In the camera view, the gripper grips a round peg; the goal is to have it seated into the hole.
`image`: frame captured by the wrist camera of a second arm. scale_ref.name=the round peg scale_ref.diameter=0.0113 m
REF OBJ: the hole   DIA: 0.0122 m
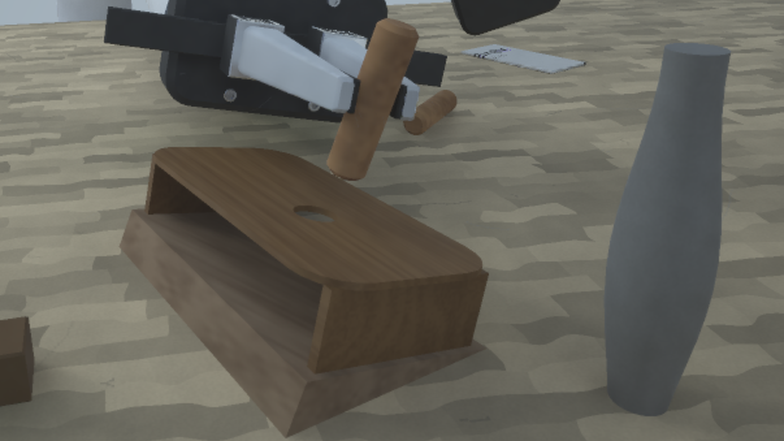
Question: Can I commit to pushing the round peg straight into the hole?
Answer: Not yet. Swing the round peg's back end 8° left and 8° farther from the camera, pivoting on its tip. Shift the round peg 5.6 mm left and 8.8 mm closer to the camera. Then push it straight in.
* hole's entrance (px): [315, 213]
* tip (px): [344, 173]
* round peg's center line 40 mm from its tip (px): [394, 38]
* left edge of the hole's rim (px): [293, 208]
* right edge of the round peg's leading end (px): [358, 178]
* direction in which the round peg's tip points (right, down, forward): [-0.27, 0.89, 0.36]
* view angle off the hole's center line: 72°
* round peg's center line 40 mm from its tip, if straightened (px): [372, 30]
